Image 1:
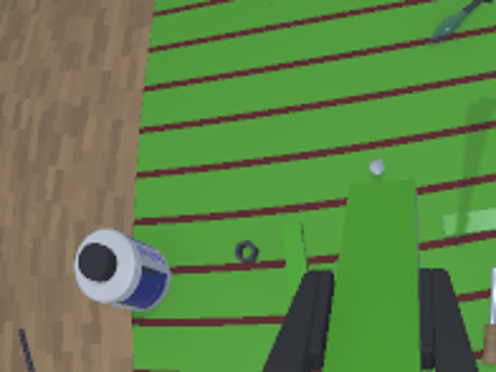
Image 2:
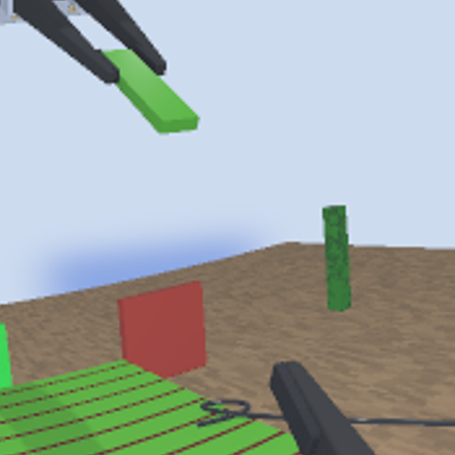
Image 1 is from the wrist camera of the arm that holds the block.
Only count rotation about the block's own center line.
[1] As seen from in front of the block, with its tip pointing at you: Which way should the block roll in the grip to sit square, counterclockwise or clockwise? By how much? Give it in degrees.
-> 4.7° counterclockwise
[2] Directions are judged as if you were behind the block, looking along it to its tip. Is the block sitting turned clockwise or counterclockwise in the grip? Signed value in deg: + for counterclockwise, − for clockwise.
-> +4.7
